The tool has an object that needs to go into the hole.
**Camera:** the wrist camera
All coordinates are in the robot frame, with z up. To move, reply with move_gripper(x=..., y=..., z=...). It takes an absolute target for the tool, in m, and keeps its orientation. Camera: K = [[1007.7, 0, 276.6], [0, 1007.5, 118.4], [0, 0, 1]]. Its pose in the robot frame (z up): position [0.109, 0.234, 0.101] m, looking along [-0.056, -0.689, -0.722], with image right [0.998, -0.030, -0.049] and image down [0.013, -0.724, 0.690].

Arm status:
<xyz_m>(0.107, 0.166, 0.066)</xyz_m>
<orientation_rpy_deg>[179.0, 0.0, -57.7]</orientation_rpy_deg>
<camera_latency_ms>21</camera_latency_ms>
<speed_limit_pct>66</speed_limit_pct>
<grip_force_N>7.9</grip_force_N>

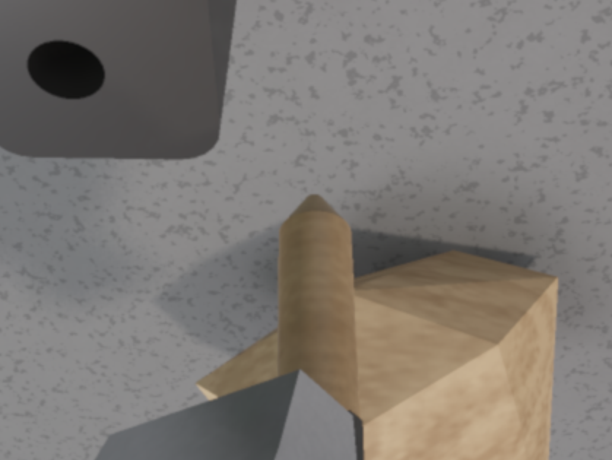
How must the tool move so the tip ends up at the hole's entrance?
move_gripper(x=0.085, y=0.173, z=0.057)
